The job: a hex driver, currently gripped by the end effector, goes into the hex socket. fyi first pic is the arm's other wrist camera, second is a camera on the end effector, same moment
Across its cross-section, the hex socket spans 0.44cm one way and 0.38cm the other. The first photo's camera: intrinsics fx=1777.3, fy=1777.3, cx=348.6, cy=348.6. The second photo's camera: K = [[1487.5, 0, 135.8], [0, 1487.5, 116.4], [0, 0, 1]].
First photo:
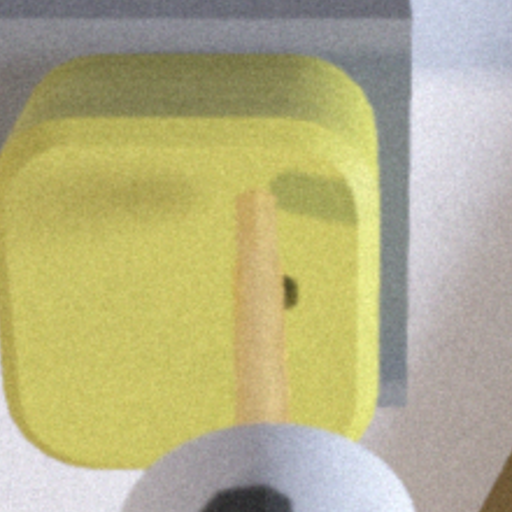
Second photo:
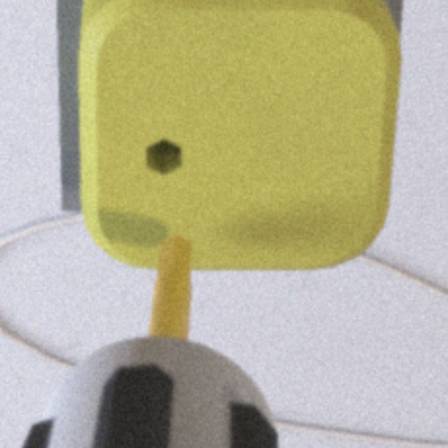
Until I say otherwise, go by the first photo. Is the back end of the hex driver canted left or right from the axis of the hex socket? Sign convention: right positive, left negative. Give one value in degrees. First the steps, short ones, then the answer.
Leading end at [255, 204]
30 mm back along its center line: [263, 428]
If it were straight, that would be at [234, 366]
The difference has a component of 35.7 px right
At about 14.84 px/mm, that's 35.7 / 14.84 = 2.4 mm
Its back end leans asin(2.4 / 30) = 5° that way, so its leading end points left
=> 5
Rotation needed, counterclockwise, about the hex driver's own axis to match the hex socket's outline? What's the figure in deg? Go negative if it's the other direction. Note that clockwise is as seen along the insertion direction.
0
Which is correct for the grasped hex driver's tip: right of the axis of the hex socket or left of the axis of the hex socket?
left
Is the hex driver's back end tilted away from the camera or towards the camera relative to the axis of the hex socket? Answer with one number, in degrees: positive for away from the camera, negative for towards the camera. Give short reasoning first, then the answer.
If it were straight, the hex driver would be seen about 21° from end-on
It's seen about 30° from end-on
Its back end leans 30 - 21 = 9° away from the camera, so its leading end points towards the camera
=> 9
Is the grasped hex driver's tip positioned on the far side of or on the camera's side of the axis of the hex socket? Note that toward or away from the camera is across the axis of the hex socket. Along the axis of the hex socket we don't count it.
camera's side
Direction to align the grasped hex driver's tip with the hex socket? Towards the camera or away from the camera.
away
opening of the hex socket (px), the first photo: [275, 293]
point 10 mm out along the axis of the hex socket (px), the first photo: [270, 342]
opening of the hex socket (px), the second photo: [164, 157]
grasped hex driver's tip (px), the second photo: [176, 249]
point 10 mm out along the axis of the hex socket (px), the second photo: [165, 203]
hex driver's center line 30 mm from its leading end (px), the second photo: [164, 377]
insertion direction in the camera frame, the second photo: [0.00, -0.44, 0.90]
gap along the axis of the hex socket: 3.4 mm
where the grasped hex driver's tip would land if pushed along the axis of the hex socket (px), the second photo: [175, 233]
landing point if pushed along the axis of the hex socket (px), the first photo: [257, 190]
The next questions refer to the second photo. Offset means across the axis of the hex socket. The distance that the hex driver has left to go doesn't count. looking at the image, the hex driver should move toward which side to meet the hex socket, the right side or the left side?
the left side
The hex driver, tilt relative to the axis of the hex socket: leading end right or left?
right
